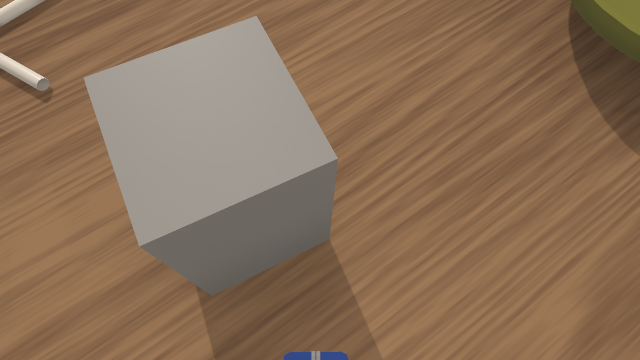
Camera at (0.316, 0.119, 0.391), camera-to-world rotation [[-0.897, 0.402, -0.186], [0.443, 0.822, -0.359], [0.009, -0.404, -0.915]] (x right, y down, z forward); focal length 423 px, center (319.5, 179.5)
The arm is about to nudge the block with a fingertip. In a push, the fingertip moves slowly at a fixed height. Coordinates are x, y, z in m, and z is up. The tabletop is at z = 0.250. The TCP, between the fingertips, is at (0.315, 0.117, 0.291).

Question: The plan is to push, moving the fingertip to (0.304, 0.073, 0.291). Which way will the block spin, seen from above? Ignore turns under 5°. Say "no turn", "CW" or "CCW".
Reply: CCW
